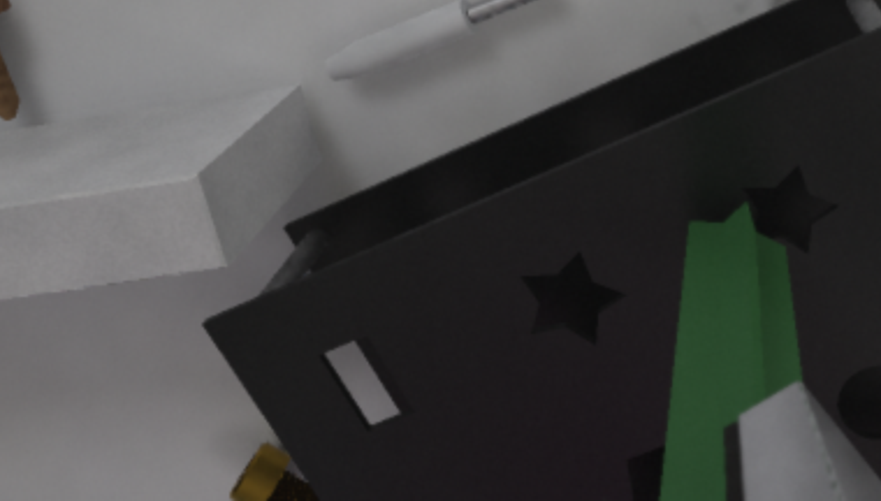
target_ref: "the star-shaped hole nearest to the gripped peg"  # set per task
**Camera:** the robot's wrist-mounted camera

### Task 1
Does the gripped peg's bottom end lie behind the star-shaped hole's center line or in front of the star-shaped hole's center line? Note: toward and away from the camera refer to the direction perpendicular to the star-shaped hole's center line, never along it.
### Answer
Behind

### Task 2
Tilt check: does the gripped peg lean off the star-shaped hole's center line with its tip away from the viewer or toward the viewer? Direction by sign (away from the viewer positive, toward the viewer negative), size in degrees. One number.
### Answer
5.4

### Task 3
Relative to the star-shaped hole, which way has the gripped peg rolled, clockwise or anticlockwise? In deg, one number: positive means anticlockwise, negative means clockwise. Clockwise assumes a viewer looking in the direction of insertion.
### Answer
-3.5

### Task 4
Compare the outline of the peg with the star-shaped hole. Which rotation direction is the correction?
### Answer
Counterclockwise

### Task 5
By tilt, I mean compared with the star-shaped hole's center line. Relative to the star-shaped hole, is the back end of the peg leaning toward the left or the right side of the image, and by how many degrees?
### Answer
Toward the left side, 1.8 degrees

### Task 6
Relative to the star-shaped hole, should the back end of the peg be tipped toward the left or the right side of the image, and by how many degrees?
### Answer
Toward the right side, 1.8 degrees

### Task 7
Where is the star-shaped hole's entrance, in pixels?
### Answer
(786,211)

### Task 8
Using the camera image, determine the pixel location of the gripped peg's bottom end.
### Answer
(733,247)

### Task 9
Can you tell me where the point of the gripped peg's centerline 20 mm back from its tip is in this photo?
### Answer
(733,312)

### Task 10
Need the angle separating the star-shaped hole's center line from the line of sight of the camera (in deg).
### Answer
30.6

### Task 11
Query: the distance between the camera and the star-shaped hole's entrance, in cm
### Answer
15.9 cm

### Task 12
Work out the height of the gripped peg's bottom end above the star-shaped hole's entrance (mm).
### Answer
2.9

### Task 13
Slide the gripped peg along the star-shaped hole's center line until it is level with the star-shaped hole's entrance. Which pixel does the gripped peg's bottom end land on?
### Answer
(732,238)
